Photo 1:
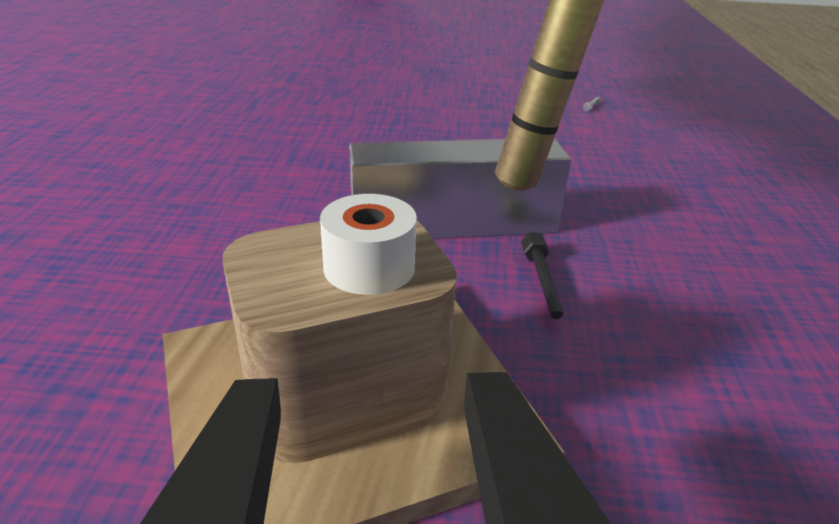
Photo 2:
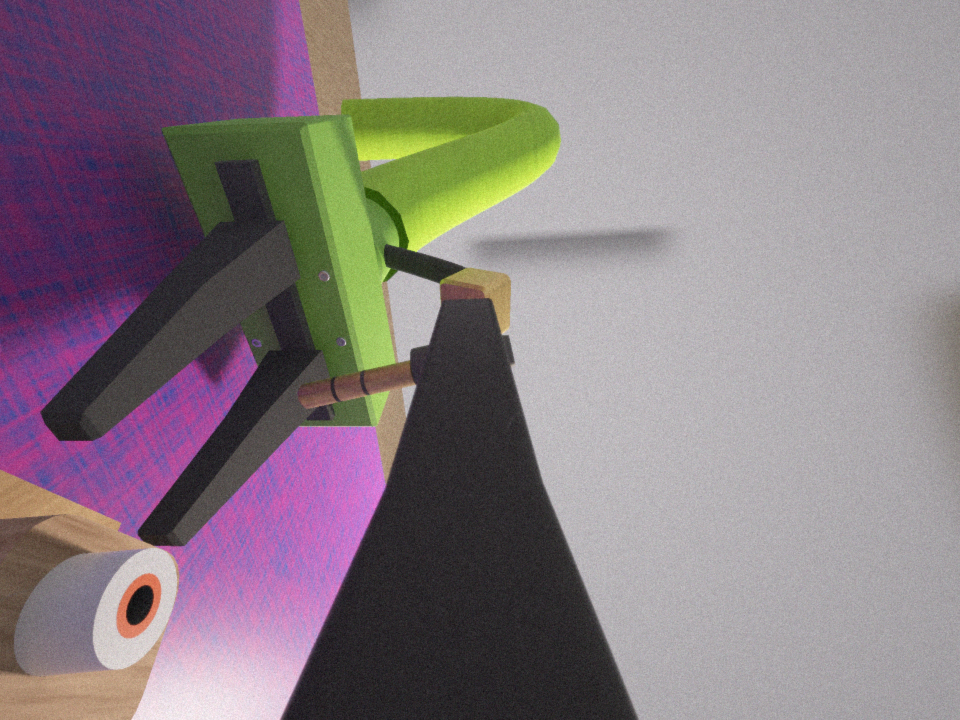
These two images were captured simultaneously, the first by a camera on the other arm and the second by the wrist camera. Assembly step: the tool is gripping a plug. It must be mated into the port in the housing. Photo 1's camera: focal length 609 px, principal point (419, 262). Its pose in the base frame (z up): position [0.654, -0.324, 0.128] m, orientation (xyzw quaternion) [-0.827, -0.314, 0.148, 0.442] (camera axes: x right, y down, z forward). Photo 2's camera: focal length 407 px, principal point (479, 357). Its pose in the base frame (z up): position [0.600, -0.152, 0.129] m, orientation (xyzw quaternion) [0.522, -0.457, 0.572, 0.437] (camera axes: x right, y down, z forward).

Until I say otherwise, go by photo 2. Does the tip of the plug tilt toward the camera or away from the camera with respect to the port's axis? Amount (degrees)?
8° away

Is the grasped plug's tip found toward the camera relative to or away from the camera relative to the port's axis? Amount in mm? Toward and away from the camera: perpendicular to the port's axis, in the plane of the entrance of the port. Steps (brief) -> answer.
Photo 2: tip at (302, 397), port at (140, 604)
Photo 1: tip at (514, 183), port at (368, 216)
Let g be the gap along the axis, d the offset away from photo 2's camera, and s the offset downward in photo 2
s ≈ -42.0 mm
In photo 2 it looks 21.4 mm out along the axis: 0.81 g + 0.57 d + 0.13 s = 21.4
In photo 1 it looks 4.6 mm out along the axis: 0.86 g - 0.33 d + 0.38 s = 4.6
Solving: g = 27.2 mm, d = 8.5 mm
Answer: 8.5 mm away

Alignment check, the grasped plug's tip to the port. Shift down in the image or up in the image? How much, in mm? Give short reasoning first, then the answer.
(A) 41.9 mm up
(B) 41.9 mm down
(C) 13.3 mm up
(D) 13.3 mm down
Tip at (302, 397), port at (140, 604)
Gap along the axis ≈ 27.0 mm
Pushed straight in, it lands at (192, 404)
Its miss has a component of 197.5 px up in the image
Scale that way ≈ 4.71 px/mm
Offset = 197.5 / 4.71 = 41.9 mm
Answer: B

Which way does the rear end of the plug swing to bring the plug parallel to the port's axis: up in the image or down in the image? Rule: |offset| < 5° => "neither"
down
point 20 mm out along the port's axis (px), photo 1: (367, 129)
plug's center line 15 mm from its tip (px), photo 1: (548, 81)
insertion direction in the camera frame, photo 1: [-0.03, 0.82, 0.57]
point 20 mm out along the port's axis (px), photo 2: (241, 596)
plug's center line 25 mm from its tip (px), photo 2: (398, 375)
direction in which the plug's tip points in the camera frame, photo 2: [-0.97, 0.22, 0.07]
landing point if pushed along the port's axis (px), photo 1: (495, 326)

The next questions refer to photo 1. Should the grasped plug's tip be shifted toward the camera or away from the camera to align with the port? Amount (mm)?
34.8 mm away

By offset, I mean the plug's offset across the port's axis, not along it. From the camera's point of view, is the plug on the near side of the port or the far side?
The near side.
